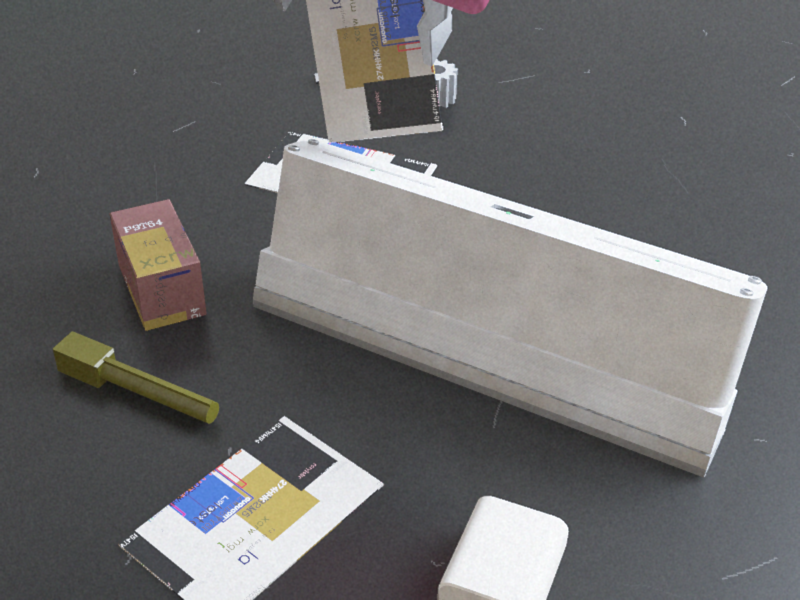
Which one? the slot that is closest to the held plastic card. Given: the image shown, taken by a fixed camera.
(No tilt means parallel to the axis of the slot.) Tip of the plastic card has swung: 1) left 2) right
2
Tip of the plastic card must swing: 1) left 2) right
1
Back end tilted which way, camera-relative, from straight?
Away from the camera.
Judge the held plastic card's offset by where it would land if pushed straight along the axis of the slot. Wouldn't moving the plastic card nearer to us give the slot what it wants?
Yes
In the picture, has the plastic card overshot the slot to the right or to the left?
It has overshot to the right.
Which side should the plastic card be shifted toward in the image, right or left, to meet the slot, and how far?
Left, 1 mm
